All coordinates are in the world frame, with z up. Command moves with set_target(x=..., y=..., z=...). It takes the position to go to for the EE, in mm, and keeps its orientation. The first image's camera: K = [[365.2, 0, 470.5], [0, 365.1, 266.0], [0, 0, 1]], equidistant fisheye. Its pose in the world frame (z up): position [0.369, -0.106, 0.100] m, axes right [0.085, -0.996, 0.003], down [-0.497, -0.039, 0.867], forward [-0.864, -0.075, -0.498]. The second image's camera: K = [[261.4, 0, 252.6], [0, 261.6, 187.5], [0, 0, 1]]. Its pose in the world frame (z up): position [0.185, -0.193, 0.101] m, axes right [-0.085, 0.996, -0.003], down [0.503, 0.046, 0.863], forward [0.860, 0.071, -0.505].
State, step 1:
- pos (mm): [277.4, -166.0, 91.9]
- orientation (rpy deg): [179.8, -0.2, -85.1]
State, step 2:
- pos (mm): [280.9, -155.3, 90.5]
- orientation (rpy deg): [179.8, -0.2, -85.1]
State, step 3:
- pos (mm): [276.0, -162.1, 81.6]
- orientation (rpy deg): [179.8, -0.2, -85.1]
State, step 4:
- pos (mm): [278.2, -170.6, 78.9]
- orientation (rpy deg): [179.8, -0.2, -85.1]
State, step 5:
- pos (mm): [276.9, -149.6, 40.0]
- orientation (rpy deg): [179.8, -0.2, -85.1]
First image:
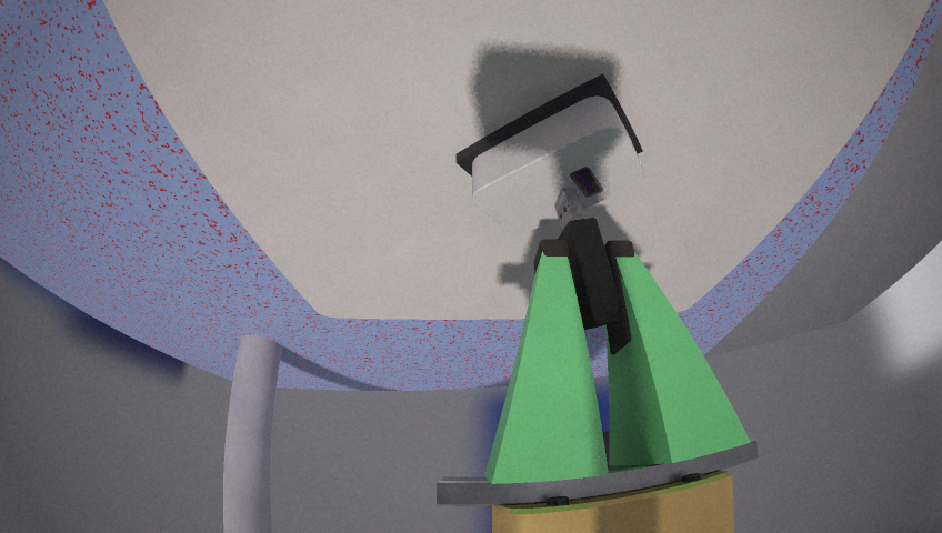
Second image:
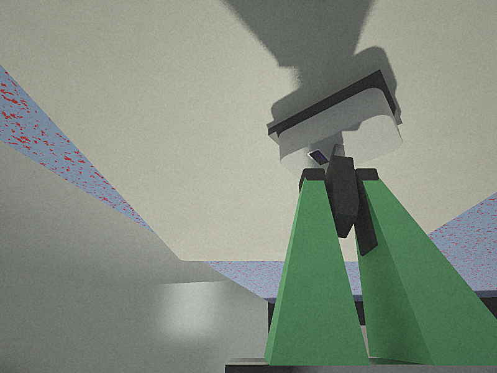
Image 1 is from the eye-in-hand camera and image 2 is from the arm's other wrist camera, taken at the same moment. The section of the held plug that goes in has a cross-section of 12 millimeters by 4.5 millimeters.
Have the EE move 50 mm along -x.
set_target(x=226.9, y=-149.6, z=40.0)
